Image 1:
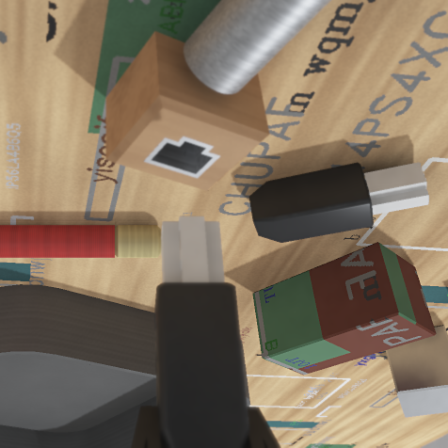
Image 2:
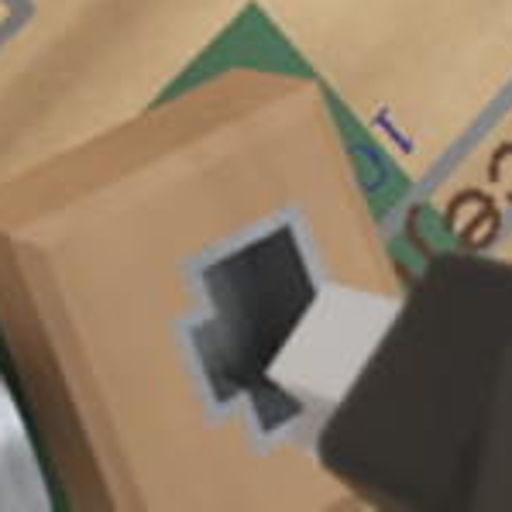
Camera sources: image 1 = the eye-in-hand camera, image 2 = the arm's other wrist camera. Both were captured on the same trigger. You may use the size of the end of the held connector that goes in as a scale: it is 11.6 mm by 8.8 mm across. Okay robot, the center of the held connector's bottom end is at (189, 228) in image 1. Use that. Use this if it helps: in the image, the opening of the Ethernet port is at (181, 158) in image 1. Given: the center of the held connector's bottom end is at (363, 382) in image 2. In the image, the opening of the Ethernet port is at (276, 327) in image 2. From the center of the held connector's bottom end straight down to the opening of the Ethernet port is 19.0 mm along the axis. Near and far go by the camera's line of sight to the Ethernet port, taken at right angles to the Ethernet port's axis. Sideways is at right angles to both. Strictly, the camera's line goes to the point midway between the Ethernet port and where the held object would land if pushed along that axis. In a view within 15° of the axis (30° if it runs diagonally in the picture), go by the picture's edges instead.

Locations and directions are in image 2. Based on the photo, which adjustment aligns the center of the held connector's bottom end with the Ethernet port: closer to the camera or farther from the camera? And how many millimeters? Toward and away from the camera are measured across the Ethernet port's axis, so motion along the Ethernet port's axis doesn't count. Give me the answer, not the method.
0 mm
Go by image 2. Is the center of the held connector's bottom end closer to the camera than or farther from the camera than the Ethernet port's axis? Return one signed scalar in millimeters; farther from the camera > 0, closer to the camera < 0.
0
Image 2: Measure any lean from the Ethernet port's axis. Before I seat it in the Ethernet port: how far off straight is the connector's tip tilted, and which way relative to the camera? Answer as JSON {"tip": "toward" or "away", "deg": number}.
{"tip": "toward", "deg": 2}
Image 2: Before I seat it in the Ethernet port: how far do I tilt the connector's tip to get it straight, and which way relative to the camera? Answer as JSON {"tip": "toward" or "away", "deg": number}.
{"tip": "away", "deg": 2}
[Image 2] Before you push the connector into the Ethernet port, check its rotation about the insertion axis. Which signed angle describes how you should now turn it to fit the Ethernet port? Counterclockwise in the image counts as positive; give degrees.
-28°
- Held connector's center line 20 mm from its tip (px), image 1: (194, 320)
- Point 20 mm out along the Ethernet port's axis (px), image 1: (188, 234)
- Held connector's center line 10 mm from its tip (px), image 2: (430, 406)
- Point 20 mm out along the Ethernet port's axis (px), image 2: (379, 375)
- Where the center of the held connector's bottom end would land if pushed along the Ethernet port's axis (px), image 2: (266, 336)
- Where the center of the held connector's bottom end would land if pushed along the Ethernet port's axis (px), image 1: (183, 156)
